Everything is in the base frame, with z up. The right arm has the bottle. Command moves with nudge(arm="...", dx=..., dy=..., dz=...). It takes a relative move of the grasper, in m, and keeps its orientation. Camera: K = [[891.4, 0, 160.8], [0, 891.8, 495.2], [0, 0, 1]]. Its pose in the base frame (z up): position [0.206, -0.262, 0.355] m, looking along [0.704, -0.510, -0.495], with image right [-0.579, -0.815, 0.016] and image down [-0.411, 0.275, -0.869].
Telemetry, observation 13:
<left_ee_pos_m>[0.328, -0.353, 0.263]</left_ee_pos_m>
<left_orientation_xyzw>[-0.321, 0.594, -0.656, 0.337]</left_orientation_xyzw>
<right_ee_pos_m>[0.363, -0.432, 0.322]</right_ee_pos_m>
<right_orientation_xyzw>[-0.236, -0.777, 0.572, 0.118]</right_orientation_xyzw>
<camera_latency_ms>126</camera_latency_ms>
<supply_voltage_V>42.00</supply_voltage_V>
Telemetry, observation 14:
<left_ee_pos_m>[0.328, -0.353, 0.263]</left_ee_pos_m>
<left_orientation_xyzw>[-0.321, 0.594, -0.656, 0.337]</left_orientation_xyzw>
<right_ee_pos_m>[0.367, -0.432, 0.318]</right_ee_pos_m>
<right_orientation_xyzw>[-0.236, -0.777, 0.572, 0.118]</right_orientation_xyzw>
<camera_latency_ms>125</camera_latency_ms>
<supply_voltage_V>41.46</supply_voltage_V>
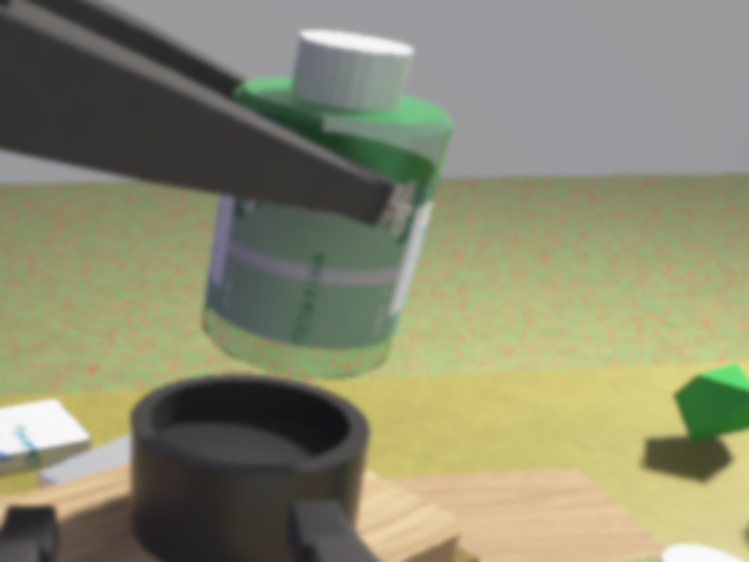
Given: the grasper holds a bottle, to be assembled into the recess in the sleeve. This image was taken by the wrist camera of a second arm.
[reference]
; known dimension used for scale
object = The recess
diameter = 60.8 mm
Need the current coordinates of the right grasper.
[0.367, -0.432, 0.318]

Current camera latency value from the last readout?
125 ms
